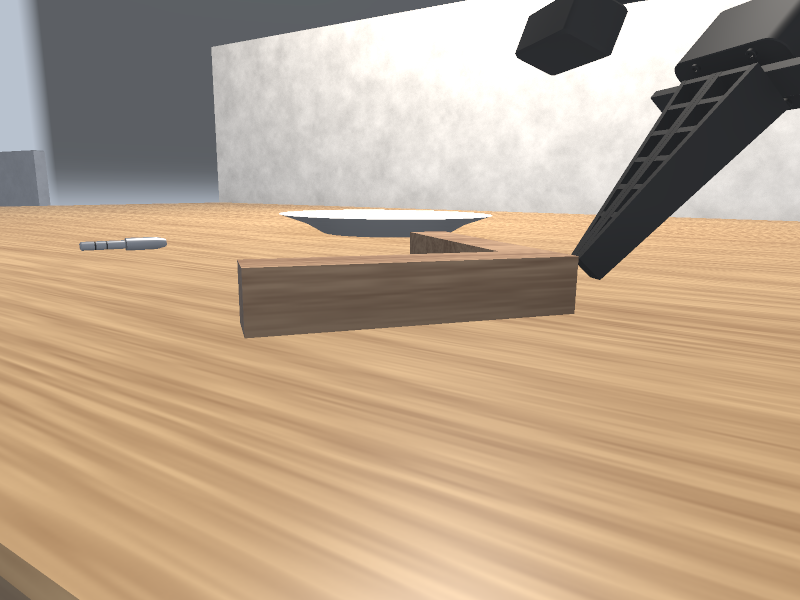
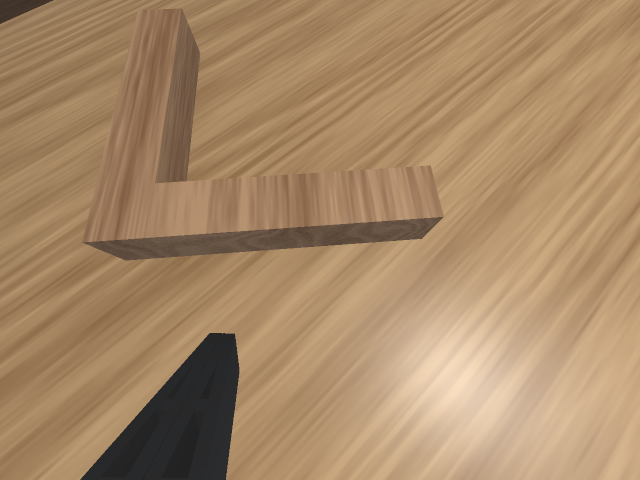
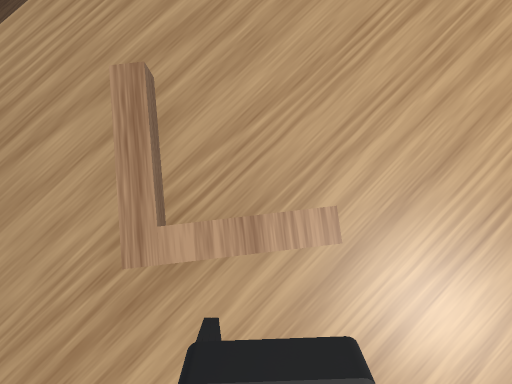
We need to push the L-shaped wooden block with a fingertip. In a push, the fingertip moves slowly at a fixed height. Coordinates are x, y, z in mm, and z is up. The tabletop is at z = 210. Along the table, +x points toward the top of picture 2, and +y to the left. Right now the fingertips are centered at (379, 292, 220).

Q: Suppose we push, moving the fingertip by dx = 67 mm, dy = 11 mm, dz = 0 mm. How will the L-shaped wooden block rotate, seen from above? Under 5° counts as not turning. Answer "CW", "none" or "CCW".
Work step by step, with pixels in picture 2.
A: The push goes from (225, 352) to (217, 185).
In picture 2, it goes mostly up.
The center of mass is at (216, 161).
The push's line passes through the center of mass.
Pushing up, through the center of mass, slides it with almost no turn.
Answer: none
